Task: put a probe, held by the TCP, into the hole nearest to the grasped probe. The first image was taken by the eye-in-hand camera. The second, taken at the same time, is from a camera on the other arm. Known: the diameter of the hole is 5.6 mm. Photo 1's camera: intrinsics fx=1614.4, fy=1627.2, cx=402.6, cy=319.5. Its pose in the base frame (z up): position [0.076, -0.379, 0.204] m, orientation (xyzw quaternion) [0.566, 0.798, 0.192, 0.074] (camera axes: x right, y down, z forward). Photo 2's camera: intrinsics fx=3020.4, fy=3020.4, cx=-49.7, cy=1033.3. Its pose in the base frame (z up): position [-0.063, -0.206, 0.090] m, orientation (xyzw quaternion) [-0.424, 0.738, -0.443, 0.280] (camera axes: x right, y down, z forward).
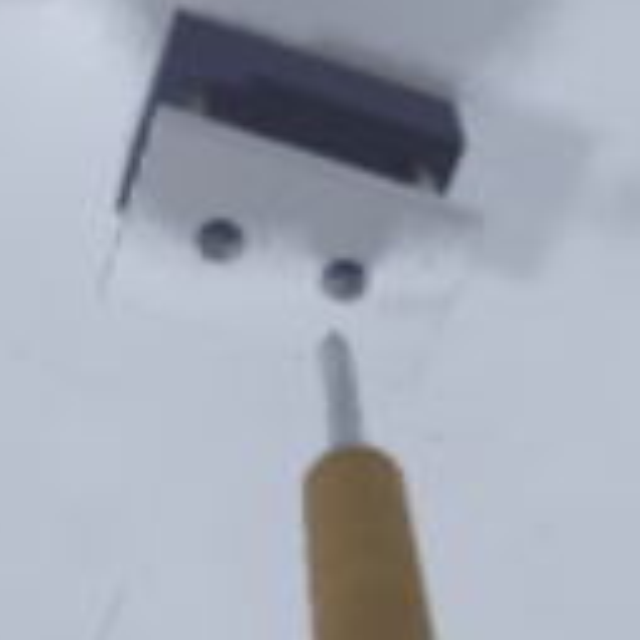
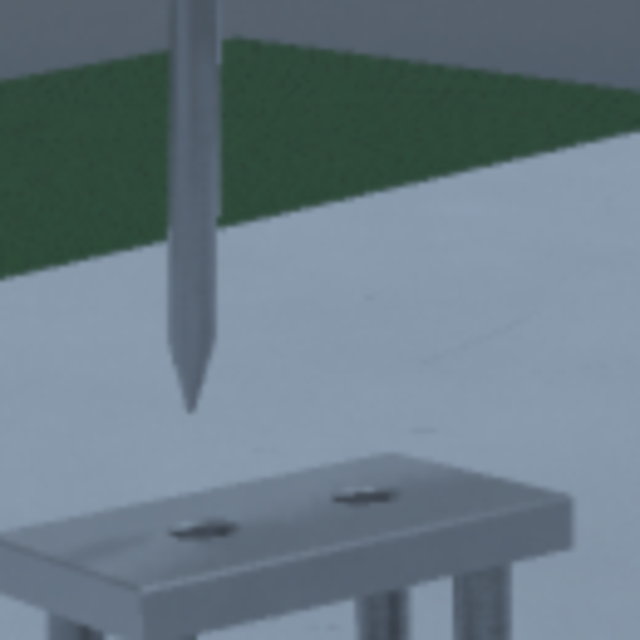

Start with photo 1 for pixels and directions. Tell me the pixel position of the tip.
(332, 331)
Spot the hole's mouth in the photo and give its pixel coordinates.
(345, 281)
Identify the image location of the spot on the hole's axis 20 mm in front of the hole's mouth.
(352, 357)
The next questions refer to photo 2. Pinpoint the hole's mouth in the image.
(202, 529)
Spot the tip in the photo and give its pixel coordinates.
(190, 412)
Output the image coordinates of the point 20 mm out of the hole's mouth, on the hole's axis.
(191, 287)
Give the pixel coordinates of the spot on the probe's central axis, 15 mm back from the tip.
(193, 231)
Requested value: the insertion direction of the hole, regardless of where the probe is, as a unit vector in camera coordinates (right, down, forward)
[0.08, 0.92, 0.38]
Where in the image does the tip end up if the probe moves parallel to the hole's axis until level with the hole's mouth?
(195, 521)
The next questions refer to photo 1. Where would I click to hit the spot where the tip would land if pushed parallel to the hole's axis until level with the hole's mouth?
(330, 297)
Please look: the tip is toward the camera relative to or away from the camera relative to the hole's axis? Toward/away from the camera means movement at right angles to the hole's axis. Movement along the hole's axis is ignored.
away
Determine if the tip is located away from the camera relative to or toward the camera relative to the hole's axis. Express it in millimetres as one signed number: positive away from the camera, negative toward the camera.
2.1
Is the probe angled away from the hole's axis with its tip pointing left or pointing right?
left
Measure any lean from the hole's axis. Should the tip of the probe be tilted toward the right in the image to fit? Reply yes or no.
yes
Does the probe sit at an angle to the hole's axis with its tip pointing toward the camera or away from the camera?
away
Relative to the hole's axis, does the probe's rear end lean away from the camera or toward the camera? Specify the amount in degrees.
5 degrees toward
